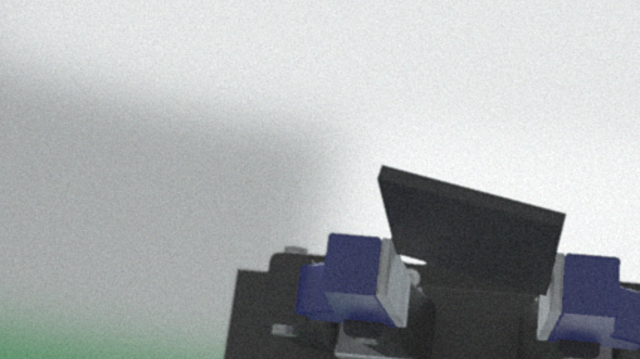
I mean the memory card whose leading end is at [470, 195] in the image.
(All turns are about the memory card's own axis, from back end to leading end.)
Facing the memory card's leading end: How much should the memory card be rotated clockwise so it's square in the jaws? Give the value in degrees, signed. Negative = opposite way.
-11.0

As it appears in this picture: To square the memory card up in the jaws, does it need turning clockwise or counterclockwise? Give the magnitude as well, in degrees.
11.0 degrees counterclockwise

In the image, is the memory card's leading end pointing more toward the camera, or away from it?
toward

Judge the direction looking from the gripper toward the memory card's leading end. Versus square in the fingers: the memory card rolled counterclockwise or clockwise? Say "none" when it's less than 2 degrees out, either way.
counterclockwise

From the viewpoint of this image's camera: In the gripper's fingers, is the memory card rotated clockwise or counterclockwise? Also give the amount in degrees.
11.0 degrees clockwise
